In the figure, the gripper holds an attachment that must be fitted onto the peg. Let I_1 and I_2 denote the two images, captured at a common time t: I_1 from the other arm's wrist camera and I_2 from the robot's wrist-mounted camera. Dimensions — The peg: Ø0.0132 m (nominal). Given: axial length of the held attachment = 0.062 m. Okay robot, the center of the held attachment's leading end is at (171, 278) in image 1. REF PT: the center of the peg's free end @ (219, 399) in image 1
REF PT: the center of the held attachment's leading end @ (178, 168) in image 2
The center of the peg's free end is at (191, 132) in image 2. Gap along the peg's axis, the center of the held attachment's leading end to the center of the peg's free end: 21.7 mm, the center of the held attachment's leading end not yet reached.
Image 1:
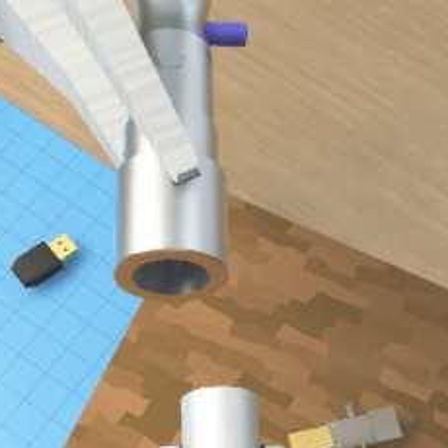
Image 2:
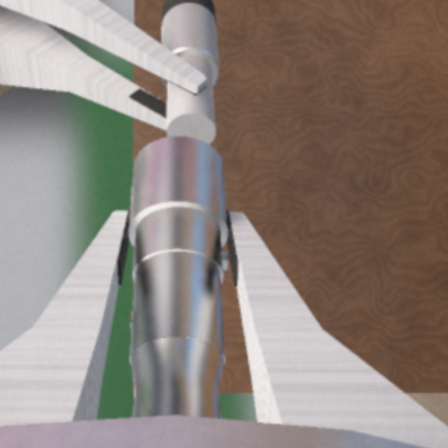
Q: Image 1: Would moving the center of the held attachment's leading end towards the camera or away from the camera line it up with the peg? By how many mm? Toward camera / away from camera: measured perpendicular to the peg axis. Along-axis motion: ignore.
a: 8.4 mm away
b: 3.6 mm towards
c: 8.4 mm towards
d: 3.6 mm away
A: d
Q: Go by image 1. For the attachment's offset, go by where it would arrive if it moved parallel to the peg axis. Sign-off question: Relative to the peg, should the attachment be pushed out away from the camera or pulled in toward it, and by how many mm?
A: Out away from the camera, 3.6 mm
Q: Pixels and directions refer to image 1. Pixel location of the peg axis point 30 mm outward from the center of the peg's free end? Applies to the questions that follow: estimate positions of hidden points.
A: (213, 245)
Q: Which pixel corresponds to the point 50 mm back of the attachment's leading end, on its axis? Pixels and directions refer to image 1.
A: (170, 50)
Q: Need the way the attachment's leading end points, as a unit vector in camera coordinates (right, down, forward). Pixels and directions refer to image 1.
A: [0.02, 0.95, -0.32]
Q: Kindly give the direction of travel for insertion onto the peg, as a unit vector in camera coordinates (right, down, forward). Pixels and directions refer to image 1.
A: [0.04, 0.95, -0.32]
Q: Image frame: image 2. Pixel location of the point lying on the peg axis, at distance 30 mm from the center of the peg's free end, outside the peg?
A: (193, 218)
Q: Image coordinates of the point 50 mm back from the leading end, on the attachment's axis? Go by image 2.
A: (177, 375)
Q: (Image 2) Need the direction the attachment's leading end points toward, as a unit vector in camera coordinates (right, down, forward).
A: [0.01, -0.70, 0.72]
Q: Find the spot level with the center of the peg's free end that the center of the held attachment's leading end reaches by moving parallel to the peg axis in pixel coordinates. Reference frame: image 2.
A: (178, 109)
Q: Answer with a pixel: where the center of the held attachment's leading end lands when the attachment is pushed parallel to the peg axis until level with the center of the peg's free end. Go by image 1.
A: (173, 394)
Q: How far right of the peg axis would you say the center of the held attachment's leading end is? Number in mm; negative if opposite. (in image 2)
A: -3.2
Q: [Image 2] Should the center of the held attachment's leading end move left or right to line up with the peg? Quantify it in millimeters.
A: Right, 3.2 mm
